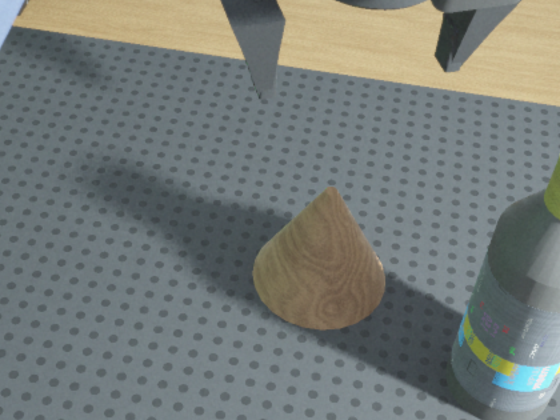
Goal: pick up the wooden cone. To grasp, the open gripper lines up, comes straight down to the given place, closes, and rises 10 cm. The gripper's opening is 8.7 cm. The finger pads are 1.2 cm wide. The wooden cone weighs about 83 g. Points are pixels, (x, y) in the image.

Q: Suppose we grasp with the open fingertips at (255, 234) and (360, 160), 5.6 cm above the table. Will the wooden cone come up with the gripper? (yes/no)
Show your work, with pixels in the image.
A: Way in: clear.
The fingers overlap it by 0.5 cm from their tips.
They only catch its edge, so the first finger pushes it aside.
Answer: no
